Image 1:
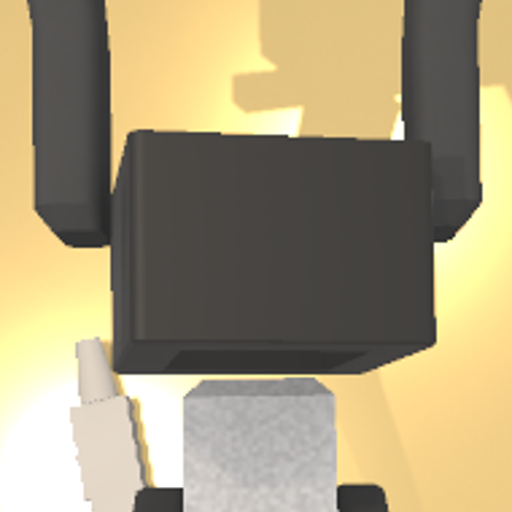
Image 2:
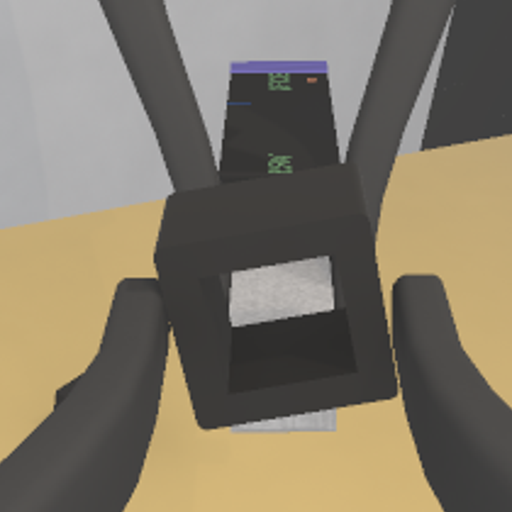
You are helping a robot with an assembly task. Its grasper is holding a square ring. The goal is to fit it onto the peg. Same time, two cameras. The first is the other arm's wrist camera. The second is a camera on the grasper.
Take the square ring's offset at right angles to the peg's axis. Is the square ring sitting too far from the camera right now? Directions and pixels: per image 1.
No
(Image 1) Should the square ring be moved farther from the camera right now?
Yes
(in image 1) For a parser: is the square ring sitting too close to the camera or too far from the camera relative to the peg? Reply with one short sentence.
It is too close to the camera.
